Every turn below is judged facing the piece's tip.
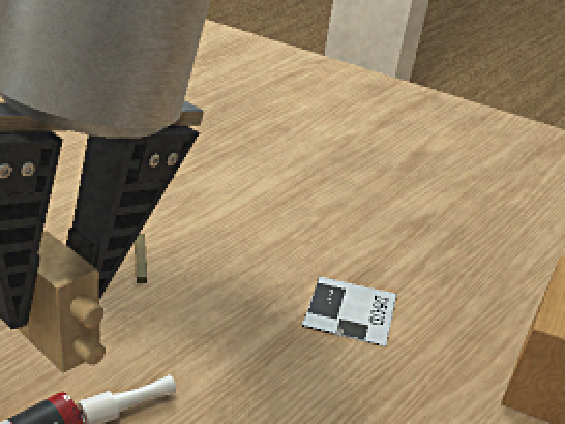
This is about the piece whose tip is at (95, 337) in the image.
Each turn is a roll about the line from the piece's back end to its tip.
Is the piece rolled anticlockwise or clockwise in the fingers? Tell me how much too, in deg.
Anticlockwise, 14.3°
